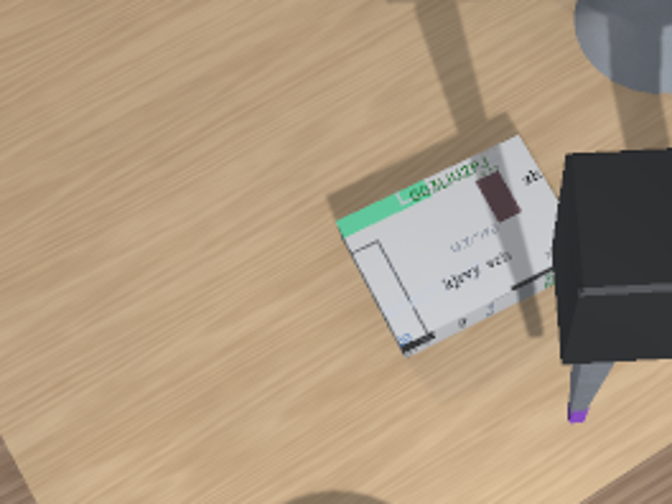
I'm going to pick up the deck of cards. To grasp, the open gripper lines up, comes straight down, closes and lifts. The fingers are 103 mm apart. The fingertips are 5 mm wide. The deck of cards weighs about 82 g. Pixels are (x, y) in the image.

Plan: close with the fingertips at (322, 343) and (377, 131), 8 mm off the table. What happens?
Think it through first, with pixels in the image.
Way in: clear.
The fingers overlap it by 10 mm from their tips.
They only catch its edge, so the first finger pushes it aside.
Answer: A finger catches its edge, and pushes it aside.
